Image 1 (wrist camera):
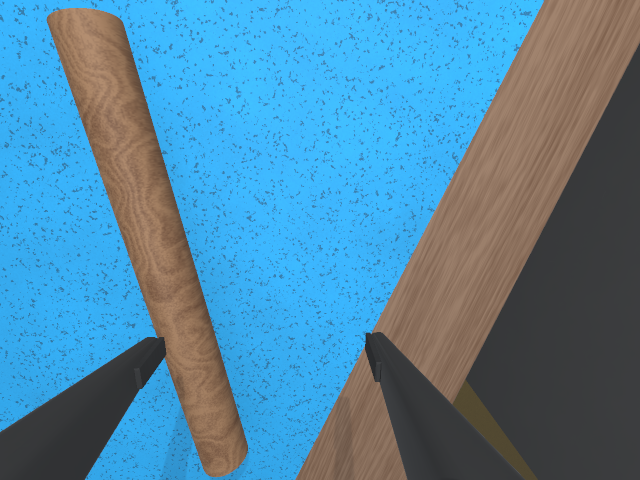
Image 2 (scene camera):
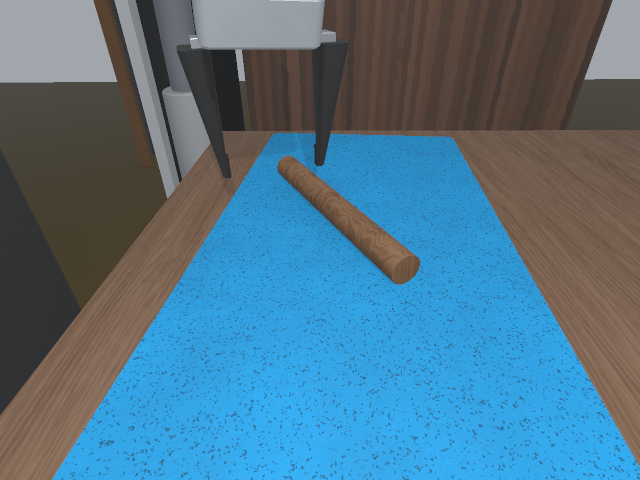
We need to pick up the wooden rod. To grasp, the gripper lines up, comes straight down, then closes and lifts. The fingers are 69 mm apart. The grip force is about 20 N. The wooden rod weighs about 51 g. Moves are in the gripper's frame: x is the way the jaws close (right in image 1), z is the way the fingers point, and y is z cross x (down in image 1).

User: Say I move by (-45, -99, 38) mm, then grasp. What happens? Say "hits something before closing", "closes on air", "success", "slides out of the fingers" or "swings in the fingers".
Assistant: success

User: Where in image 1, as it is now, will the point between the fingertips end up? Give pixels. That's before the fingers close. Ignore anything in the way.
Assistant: (150, 57)

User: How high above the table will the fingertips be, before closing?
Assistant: 9 mm
